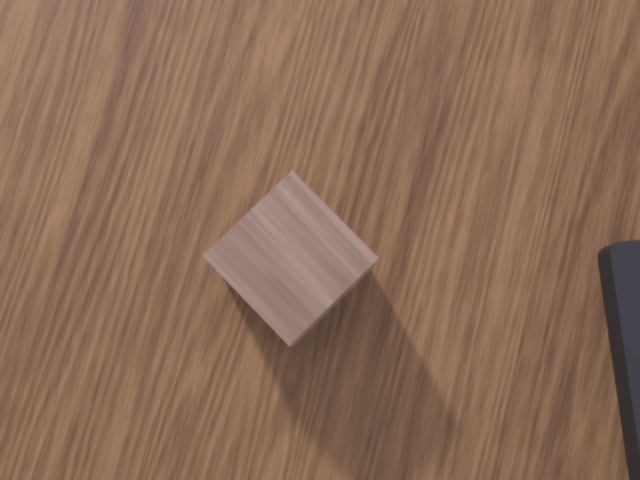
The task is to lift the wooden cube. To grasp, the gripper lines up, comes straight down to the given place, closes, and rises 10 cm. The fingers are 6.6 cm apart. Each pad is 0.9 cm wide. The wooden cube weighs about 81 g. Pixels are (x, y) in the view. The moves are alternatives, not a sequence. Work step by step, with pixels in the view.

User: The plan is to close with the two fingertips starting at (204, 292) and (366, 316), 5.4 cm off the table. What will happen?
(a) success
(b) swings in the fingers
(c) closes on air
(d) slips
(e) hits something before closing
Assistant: Way in: clear.
Between the pads: nothing. They close 0.3 cm short of it.
Answer: c

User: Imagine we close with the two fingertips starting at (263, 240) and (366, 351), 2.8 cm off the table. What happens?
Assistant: Way in: a finger hits the wooden cube at (249, 236).
Answer: A finger hits the wooden cube on the way in.

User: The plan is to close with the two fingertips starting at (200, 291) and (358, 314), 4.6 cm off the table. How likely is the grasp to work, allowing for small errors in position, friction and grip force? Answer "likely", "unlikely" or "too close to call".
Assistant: Way in: clear.
The fingers overlap it by 0.5 cm from their tips.
They meet a corner or a slope.
That's too steep for friction to hold.
Answer: unlikely

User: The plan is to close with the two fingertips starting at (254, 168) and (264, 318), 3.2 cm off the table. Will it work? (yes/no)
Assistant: Way in: a finger hits the wooden cube at (271, 320).
Answer: no

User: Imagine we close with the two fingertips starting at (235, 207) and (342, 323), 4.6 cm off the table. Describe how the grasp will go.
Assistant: Way in: clear.
The fingers overlap it by 0.5 cm from their tips.
Width at the pads: 5.0 cm
Once gripped, the pads press on it head-on.
Weight: about 81 g
Center of mass: (292, 263), 0.3 cm horizontally from the middle of where it's gripped
The pads can hold that.
Answer: It's held firmly, and lifts cleanly.
